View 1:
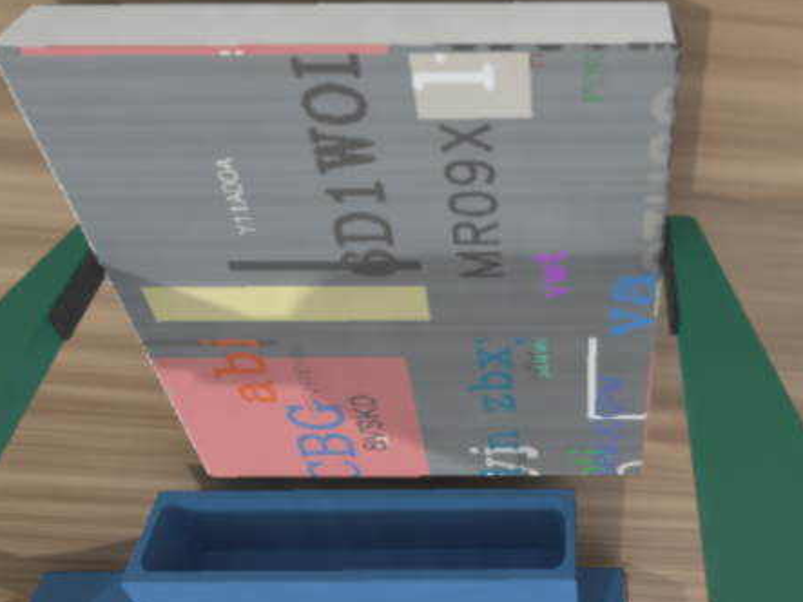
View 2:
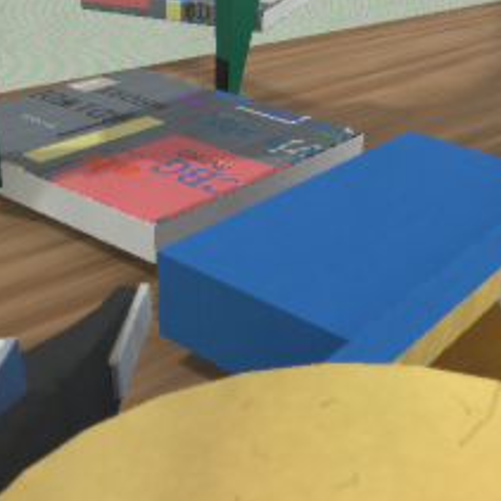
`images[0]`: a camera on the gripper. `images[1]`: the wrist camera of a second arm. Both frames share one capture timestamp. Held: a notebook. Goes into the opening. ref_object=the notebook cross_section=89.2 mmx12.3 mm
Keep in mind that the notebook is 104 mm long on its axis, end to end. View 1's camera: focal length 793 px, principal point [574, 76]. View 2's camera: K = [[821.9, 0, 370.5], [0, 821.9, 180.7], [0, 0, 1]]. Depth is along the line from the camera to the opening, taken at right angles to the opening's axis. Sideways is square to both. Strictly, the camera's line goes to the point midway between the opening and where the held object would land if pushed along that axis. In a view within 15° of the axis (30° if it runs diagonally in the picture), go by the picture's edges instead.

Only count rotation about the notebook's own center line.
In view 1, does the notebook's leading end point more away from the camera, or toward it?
Away

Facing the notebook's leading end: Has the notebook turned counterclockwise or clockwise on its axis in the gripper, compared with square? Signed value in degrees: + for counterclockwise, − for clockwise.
0
